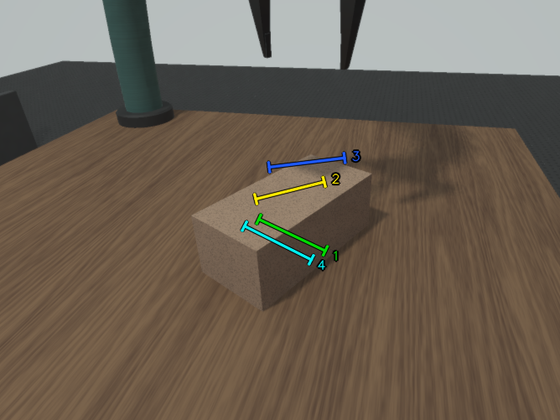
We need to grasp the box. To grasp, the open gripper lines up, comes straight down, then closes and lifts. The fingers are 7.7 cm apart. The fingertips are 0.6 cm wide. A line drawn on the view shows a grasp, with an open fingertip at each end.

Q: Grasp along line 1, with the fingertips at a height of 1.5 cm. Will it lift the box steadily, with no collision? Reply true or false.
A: true
